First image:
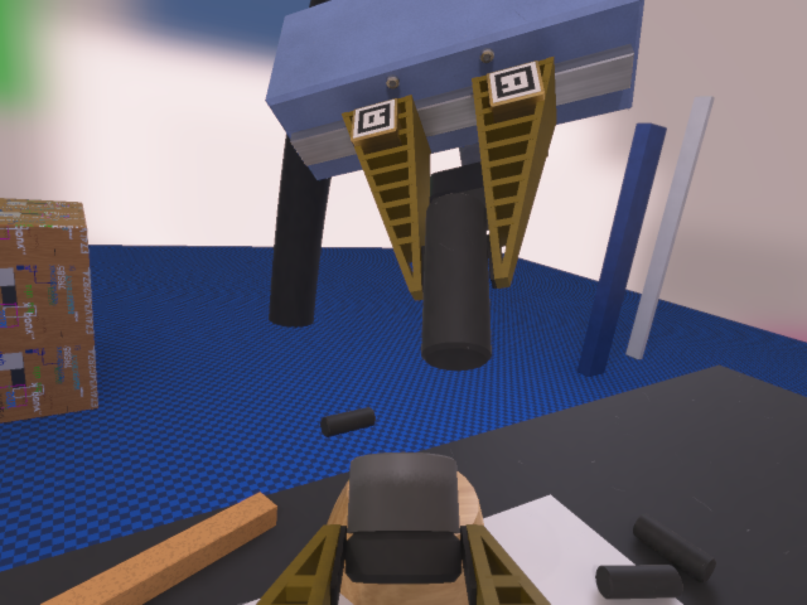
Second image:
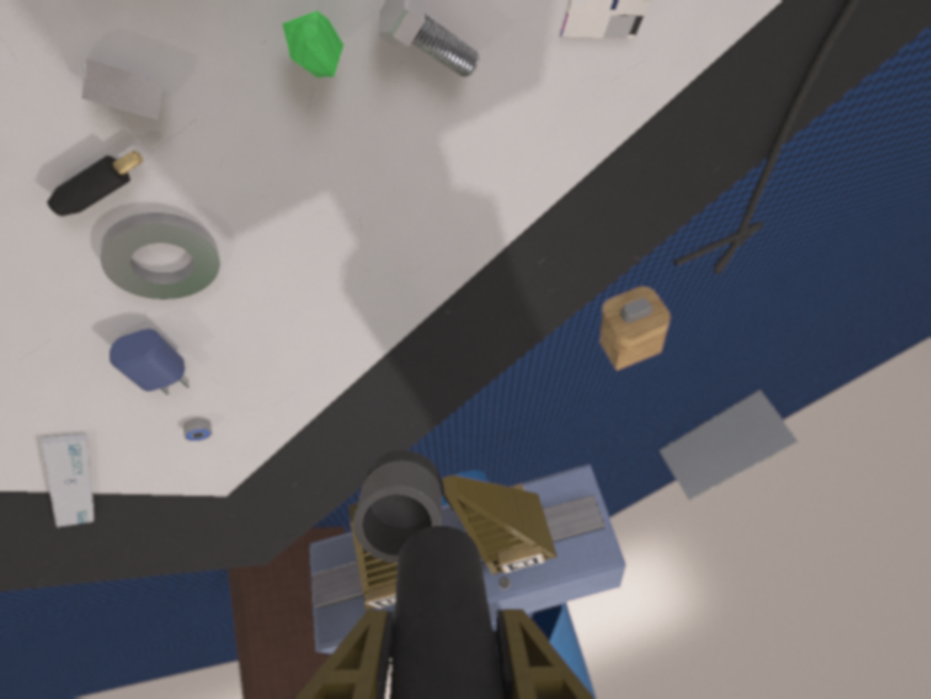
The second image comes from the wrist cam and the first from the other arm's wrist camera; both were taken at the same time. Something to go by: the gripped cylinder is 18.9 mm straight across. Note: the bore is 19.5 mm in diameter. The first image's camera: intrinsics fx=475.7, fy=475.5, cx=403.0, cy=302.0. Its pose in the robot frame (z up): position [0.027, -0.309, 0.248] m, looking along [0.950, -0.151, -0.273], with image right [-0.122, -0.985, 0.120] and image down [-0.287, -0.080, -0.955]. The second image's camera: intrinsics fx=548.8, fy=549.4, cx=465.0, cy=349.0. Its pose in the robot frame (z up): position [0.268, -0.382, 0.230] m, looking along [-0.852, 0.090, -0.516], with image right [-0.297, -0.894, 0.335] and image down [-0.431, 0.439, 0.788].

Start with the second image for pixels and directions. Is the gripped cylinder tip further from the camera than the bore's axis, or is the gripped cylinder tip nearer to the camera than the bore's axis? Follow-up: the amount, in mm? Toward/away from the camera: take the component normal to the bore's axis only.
Nearer, 9.7 mm

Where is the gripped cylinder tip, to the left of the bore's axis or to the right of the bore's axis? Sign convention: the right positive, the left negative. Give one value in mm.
11.2

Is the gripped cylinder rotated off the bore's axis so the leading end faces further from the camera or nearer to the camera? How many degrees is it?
Further, 1°

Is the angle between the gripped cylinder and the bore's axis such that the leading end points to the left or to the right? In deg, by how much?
Left, 3°
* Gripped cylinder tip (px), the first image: (456, 360)
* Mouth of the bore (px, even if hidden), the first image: (403, 461)
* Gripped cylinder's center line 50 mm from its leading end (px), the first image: (455, 212)
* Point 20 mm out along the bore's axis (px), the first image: (403, 379)
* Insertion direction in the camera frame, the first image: [0.00, 0.88, -0.47]
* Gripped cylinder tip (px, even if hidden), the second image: (439, 559)
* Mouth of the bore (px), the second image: (397, 525)
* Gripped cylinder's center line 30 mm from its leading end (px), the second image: (444, 663)
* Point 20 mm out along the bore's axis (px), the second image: (390, 572)
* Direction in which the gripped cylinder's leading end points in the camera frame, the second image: [-0.08, -0.24, 0.97]
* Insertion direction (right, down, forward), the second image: [-0.03, -0.26, 0.96]
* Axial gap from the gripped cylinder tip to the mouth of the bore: 26.9 mm
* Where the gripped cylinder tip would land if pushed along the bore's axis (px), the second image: (440, 497)
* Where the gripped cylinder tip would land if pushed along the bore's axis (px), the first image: (461, 465)

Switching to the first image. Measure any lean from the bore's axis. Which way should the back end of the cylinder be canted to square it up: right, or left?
It should be canted left.
